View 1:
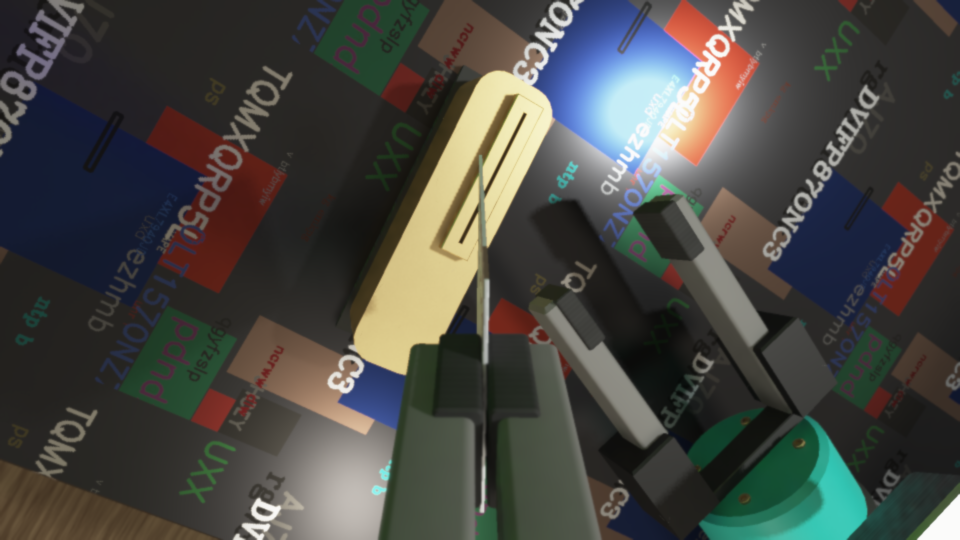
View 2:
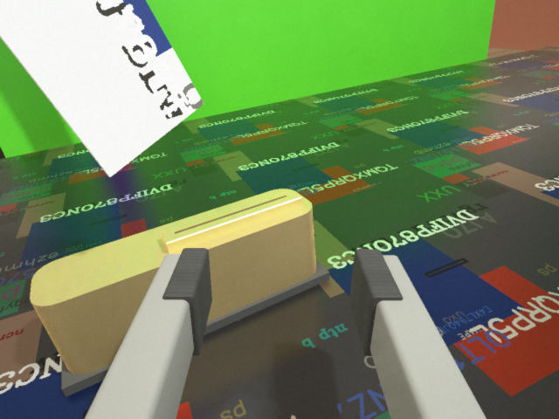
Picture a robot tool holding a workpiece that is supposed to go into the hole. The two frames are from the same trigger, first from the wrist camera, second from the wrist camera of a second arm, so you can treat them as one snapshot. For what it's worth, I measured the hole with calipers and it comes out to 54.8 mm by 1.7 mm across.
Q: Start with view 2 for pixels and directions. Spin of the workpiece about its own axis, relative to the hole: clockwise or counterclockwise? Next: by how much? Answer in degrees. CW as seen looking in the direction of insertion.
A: Counterclockwise, 29 degrees
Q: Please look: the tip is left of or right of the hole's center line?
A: Left
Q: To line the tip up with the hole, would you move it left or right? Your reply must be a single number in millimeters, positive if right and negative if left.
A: +22
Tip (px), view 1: (479, 239)
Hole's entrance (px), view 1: (492, 178)
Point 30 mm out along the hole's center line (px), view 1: (516, 183)
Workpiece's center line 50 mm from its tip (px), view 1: (481, 315)
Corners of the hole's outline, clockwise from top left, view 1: (522, 113), (526, 115), (462, 243), (458, 241)
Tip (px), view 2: (161, 136)
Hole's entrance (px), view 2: (233, 213)
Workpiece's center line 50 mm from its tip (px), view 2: (76, 6)
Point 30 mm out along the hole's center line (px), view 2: (222, 150)
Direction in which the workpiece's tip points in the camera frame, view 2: [0.41, 0.77, 0.49]
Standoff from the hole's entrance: 40 mm
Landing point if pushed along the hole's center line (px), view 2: (184, 223)
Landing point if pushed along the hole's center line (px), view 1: (453, 223)
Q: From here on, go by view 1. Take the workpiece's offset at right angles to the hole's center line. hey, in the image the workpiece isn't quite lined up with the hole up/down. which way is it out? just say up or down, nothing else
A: down
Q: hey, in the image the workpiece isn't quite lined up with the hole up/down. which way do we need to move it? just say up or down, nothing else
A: up
